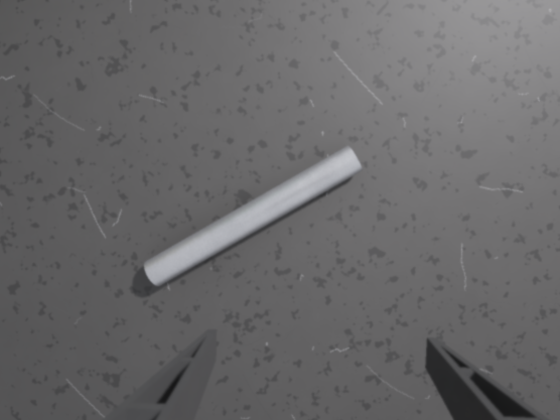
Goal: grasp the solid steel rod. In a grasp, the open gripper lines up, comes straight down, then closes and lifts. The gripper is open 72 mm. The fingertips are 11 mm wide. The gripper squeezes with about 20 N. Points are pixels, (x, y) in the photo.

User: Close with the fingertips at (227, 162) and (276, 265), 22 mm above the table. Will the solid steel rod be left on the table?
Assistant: Yes.
